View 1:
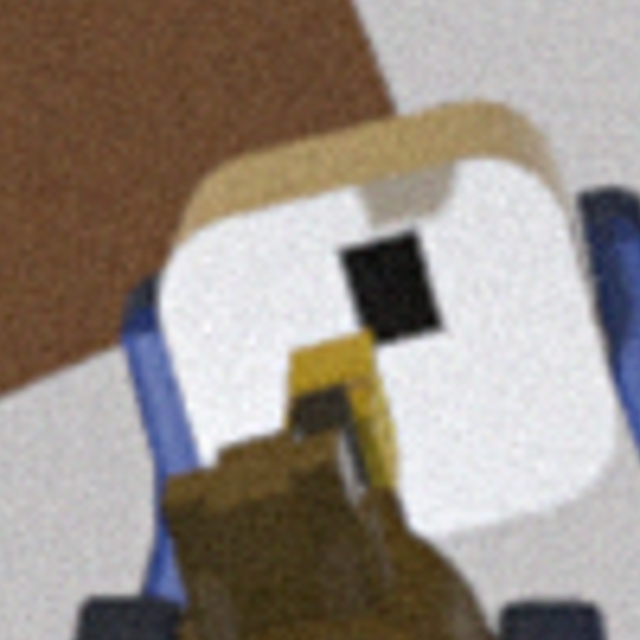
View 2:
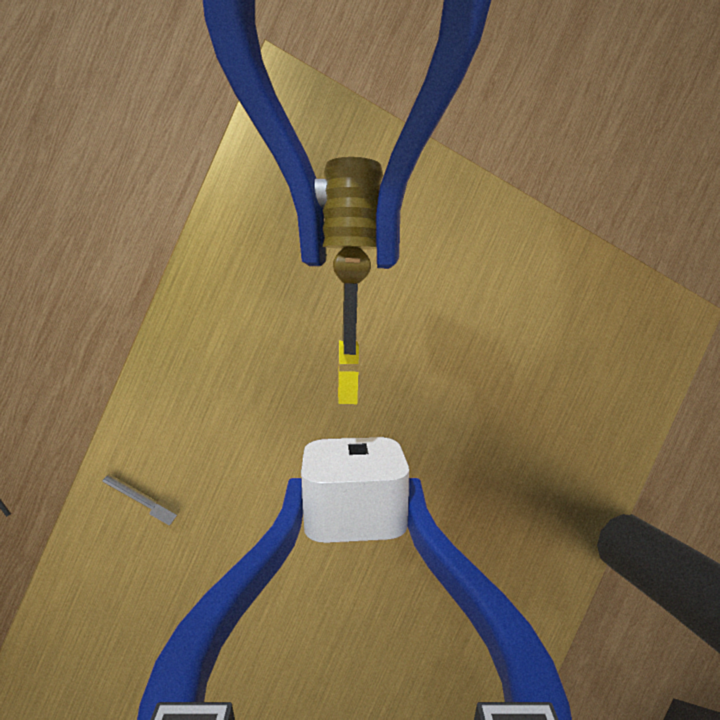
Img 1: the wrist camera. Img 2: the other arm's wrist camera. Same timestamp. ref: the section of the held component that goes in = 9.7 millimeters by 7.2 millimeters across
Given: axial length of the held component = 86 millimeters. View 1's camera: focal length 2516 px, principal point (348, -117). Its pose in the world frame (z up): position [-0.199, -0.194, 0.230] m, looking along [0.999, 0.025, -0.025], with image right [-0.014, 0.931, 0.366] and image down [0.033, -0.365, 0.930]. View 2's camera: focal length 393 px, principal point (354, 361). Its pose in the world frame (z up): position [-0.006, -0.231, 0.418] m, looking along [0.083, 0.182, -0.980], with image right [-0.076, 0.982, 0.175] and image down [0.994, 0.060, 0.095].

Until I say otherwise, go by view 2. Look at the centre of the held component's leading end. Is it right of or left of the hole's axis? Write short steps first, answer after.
Tip at (347, 400), hole at (358, 449)
Gap along the axis ≈ 21.9 mm
Pushed straight in, it lands at (348, 450)
Its miss has a component of 9.9 px left
Scale that way ≈ 2.42 px/mm
Offset = 9.9 / 2.42 = 4.1 mm
Answer: left
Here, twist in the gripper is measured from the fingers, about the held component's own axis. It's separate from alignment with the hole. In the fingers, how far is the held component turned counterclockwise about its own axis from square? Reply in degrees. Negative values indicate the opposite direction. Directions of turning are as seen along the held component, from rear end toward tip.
+16
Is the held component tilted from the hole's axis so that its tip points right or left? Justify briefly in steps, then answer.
Tip at (347, 400)
50 mm back along its center line: (350, 271)
If it were straight, that would be at (345, 271)
The difference has a component of 5.3 px right
At about 2.71 px/mm, that's 5.3 / 2.71 = 2.0 mm
Its rear end leans asin(2.0 / 50) = 2° that way, so its tip points left
Answer: left
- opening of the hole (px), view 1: (391, 289)
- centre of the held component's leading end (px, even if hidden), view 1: (343, 389)
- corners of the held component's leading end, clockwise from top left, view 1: (291, 349), (367, 329), (394, 428), (319, 448)
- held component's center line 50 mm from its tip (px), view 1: (340, 628)
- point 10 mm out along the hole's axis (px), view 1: (388, 322)
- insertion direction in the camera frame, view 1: [0.04, -0.14, 0.99]
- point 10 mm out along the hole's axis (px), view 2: (357, 426)
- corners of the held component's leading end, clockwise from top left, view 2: (338, 396), (355, 396), (356, 404), (339, 404)
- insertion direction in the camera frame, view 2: [0.01, 0.97, 0.24]
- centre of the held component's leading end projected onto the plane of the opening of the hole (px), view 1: (352, 312)
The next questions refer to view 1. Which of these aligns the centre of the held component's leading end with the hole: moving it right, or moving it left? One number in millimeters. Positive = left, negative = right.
-3.5
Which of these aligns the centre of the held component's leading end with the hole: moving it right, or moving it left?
right
